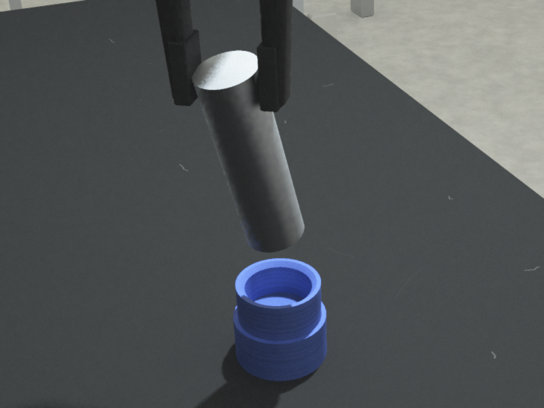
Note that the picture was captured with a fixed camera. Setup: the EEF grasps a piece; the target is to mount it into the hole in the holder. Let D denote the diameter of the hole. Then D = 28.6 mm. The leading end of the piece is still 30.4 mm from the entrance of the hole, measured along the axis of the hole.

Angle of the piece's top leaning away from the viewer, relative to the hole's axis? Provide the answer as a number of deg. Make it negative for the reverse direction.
-10
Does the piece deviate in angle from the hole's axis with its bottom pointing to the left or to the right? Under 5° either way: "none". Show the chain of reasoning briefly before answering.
Bottom at [275, 231]
50 mm back along its center line: [243, 129]
If it were straight, that would be at [269, 114]
The difference has a component of 25.7 px to the left
At about 2.78 px/mm, that's 25.7 / 2.78 = 9.2 mm
Its top leans asin(9.2 / 50) = 11° that way, so its bottom points to the right
Final answer: Right
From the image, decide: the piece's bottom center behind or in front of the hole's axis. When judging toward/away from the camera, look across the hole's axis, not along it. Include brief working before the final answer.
Bottom at [275, 231], hole at [278, 282]
Gap along the axis ≈ 30.4 mm
Pushed straight in, it lands at [278, 293]
Its miss has a component of 11.5 px toward the viewer
Scale that way ≈ 1.42 px/mm
Offset = 11.5 / 1.42 = 8.1 mm
Final answer: In front
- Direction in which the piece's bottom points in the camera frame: [0.22, 0.74, 0.63]
